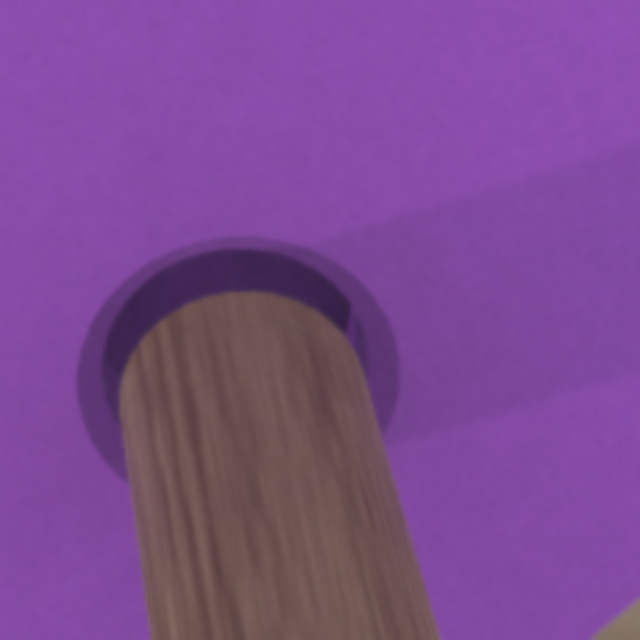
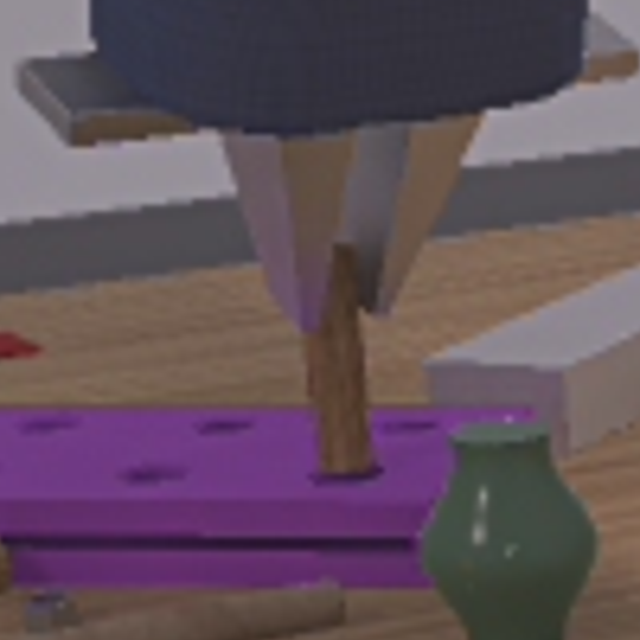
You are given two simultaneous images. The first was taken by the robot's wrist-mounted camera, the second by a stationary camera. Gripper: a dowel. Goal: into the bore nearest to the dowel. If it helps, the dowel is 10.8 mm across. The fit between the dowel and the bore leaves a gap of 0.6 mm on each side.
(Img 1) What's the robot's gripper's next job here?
It's lined up and straight, so slide it straight in.

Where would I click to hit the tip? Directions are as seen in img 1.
[242, 400]

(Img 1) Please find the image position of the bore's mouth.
[237, 380]

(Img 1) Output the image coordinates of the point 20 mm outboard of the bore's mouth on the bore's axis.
[292, 639]

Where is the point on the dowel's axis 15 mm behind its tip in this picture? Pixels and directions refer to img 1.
[282, 592]

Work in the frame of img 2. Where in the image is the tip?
[345, 464]

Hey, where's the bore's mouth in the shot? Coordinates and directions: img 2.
[346, 473]

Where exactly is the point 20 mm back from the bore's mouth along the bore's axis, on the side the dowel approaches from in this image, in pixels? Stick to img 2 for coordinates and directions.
[335, 368]

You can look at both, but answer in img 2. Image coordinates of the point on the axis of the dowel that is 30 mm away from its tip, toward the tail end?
[329, 305]

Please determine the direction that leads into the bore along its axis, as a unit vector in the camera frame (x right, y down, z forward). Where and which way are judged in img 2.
[0.04, 0.93, 0.35]

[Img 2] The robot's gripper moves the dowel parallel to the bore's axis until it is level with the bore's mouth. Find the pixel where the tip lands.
[346, 473]

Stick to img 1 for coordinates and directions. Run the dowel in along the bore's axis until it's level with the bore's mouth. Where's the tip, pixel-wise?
[237, 380]
